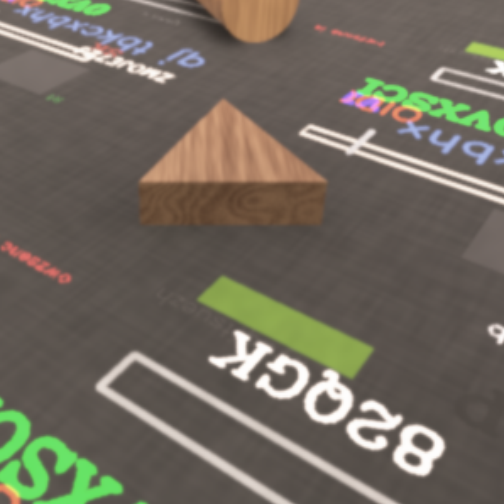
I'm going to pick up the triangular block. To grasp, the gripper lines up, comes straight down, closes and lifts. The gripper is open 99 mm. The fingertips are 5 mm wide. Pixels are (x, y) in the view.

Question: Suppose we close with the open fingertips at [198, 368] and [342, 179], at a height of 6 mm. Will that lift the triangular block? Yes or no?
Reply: No
